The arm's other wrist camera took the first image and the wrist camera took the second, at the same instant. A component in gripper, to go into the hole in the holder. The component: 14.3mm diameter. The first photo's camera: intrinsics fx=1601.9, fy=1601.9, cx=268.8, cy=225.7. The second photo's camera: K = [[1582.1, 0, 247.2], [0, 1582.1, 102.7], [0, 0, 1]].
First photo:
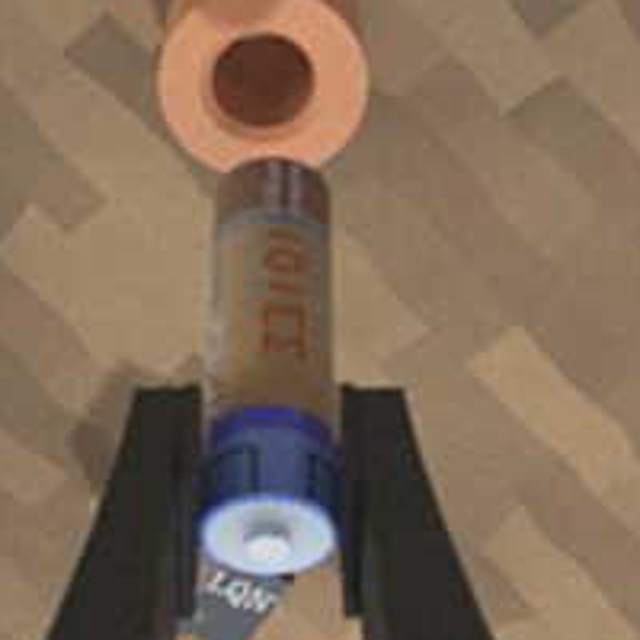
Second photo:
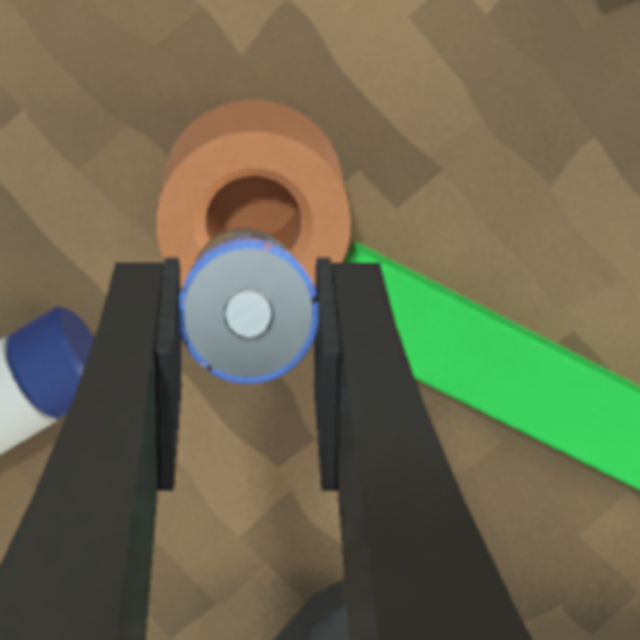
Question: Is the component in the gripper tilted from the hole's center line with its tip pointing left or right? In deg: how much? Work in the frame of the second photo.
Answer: 1 degree left

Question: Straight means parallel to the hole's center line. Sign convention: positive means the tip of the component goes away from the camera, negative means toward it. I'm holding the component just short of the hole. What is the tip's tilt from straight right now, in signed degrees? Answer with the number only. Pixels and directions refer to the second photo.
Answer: 17

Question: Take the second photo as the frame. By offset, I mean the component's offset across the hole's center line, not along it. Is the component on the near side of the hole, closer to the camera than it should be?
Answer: Yes

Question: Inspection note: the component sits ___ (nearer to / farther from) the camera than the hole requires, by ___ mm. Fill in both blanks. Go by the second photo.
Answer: Nearer to, 2.2 mm
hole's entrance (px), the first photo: (263, 85)
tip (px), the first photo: (272, 196)
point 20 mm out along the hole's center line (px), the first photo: (262, 146)
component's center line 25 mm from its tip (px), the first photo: (271, 350)
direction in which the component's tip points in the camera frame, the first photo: [0.01, -0.71, 0.71]
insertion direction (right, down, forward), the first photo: [0.00, -0.47, 0.88]
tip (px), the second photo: (244, 282)
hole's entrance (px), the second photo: (253, 225)
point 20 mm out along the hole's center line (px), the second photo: (254, 271)
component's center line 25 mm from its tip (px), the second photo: (246, 295)
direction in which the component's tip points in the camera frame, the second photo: [-0.01, 0.05, 1.00]
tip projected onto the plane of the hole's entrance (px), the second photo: (244, 211)
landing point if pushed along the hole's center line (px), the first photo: (273, 100)
